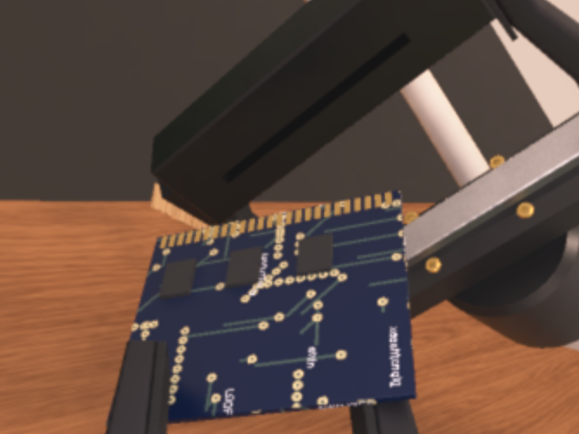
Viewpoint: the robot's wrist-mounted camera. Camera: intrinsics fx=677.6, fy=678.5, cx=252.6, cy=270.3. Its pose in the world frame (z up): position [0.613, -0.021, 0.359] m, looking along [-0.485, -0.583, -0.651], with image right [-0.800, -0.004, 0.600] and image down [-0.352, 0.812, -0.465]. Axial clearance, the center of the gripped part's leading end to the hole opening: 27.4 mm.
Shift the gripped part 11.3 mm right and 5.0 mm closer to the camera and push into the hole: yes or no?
No. Swing the gripped part's tail end 9° right, pivoting on its leading end. Twist it 23° counterclockwise, as seen from its tail end. Then make that move, and push it straight in.
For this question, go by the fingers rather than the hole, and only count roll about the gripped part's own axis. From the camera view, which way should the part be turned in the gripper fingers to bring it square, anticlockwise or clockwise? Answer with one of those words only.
clockwise
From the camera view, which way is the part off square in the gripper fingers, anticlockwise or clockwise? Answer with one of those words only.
anticlockwise
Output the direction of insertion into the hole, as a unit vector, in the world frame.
[-0.05, -0.98, -0.17]
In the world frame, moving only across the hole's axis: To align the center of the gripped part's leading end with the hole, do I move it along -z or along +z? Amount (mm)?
+z, 11.5 mm
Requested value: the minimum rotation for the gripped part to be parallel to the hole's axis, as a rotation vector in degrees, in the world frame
[7, -1, 5]
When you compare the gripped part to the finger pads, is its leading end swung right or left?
Right
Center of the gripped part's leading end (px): (272, 216)
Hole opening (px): (309, 114)
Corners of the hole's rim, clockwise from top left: (220, 177), (404, 32), (411, 41), (228, 183)
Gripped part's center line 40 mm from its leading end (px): (254, 380)
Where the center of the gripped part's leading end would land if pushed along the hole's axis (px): (263, 141)
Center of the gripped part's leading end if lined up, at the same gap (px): (324, 188)
